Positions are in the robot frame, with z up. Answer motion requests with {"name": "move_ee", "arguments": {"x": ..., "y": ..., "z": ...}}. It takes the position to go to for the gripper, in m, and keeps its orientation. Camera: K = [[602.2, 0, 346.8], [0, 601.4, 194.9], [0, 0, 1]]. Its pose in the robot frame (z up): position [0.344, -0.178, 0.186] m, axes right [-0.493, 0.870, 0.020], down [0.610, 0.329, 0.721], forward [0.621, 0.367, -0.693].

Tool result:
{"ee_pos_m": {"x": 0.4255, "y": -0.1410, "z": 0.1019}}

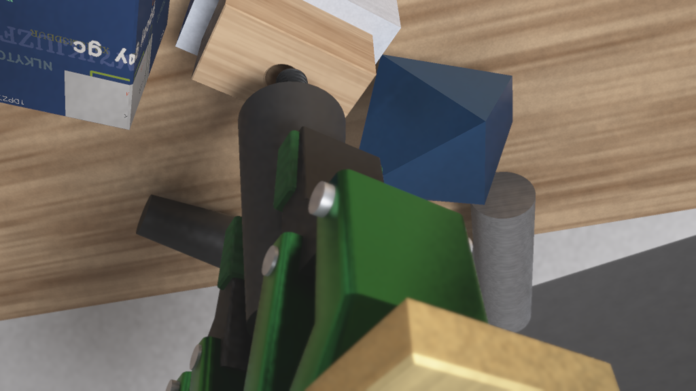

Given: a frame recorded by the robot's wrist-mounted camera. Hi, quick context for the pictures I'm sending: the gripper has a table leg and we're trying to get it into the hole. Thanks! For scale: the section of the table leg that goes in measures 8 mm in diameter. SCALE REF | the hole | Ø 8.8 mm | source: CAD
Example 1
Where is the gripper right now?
{"x": 0.4255, "y": -0.1410, "z": 0.1019}
